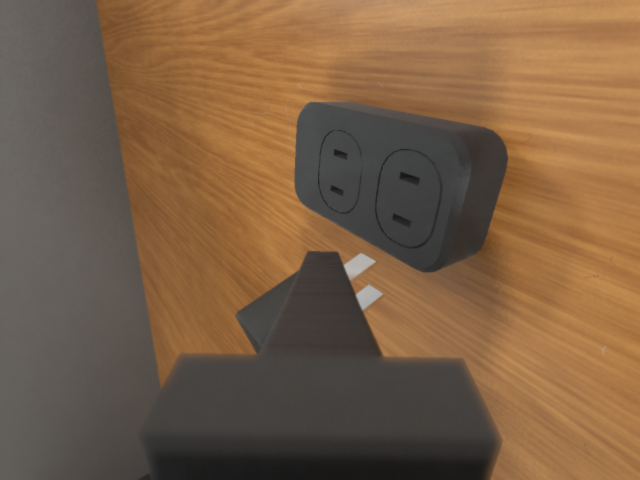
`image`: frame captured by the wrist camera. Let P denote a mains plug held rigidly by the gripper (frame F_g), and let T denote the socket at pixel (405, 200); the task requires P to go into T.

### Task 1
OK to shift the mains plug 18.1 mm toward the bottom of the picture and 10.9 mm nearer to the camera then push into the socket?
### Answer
No. That move goes the wrong way. Swing the mains plug's tail end 16.5° toward the top of the picture and 13.2° nearer to the camera, pivoting on its tip. Roll it 3.5° clockwise, as seen from its tail end. Move the mains plug 18.1 mm toward the top of the picture and 10.9 mm nearer to the camera. Then push it straight in.
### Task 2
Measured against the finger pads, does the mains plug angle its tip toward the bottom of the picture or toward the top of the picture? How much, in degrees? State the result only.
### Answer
up, 18.8°
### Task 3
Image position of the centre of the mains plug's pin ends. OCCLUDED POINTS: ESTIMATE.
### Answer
(373, 274)
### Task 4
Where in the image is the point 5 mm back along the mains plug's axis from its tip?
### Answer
(361, 284)
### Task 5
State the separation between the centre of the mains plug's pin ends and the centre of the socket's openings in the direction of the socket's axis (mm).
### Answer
10.1 mm
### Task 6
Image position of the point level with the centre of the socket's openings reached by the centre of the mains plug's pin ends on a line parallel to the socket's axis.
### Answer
(397, 266)
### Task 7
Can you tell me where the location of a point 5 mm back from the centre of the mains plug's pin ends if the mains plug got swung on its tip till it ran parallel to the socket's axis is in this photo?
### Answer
(361, 279)
